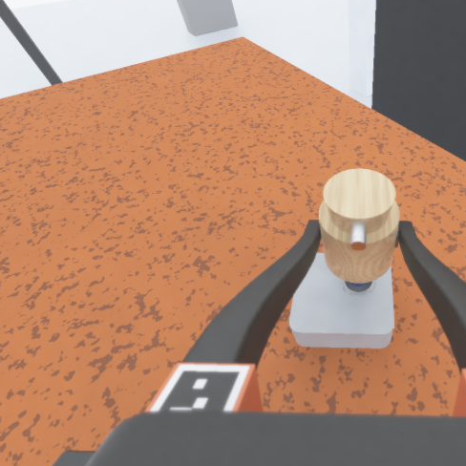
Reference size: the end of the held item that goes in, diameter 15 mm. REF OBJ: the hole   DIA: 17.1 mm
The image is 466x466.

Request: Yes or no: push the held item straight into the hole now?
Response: Yes. It's lined up and straight, so guide it straight in.
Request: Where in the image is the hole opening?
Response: (358, 279)
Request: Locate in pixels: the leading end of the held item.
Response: (358, 276)
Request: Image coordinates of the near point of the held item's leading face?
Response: (358, 286)
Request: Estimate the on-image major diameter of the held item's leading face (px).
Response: 24
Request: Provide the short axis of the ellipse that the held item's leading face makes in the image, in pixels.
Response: 20
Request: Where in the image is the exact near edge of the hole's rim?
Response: (358, 292)
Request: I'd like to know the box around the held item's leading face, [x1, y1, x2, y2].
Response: [346, 266, 370, 286]
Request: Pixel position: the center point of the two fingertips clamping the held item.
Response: (359, 225)
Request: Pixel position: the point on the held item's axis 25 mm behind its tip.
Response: (358, 251)
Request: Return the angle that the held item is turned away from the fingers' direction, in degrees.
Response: 65
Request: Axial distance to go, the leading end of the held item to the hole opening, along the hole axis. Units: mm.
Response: 3.9 mm
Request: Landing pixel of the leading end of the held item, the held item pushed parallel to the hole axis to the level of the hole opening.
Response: (358, 279)
